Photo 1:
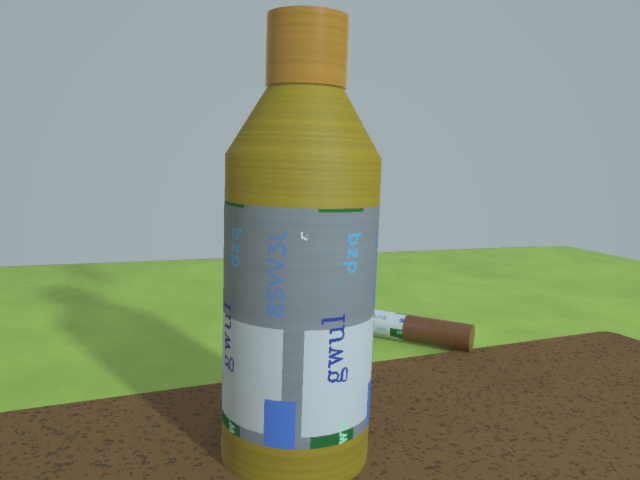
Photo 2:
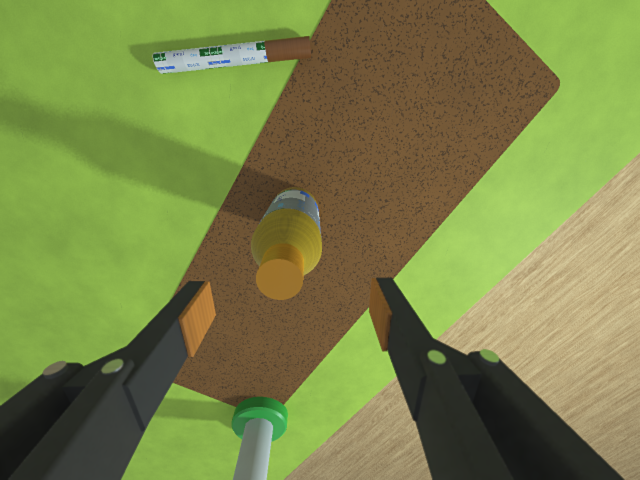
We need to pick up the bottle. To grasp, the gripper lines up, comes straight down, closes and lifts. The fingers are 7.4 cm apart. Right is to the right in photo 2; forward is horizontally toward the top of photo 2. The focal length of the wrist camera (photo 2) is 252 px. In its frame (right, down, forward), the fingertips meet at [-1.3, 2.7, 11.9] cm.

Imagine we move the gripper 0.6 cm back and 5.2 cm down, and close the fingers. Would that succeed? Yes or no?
Yes

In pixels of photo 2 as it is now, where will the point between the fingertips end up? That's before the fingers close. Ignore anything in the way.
[297, 259]

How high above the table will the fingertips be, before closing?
13.5 cm

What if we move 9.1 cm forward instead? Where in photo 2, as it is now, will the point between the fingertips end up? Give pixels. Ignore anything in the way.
[281, 68]

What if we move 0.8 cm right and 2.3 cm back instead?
[309, 334]
